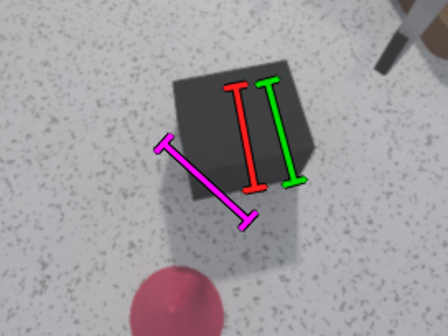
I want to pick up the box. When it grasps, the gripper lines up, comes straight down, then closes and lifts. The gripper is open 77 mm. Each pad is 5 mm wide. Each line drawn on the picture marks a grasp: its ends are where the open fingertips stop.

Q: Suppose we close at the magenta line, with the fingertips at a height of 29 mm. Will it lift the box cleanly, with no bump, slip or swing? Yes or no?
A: No
